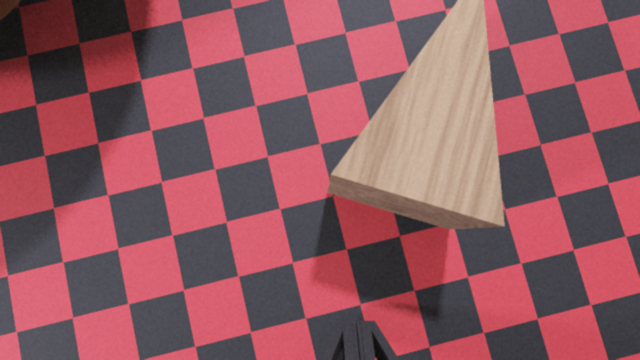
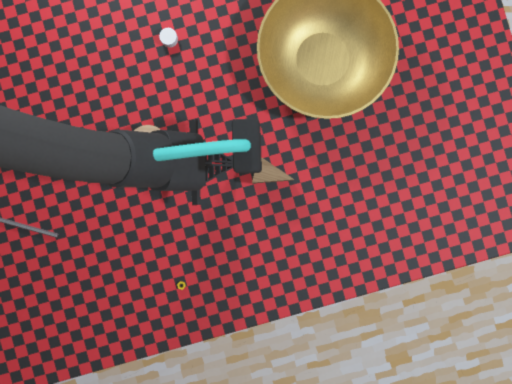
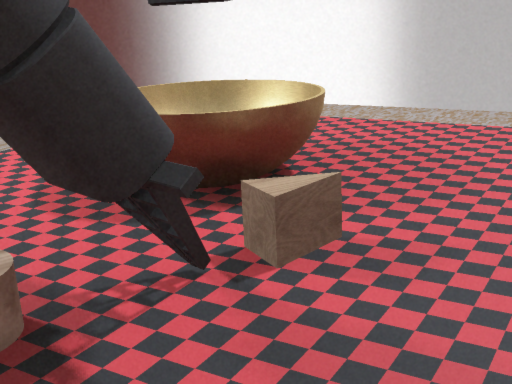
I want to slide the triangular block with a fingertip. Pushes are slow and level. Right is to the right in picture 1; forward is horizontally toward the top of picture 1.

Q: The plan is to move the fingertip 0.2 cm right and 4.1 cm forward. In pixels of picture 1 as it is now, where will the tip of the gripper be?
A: (362, 175)

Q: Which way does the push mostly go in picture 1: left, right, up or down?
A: up

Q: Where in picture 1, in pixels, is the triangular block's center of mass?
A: (418, 139)

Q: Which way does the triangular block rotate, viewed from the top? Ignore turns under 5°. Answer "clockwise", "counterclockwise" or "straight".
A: clockwise
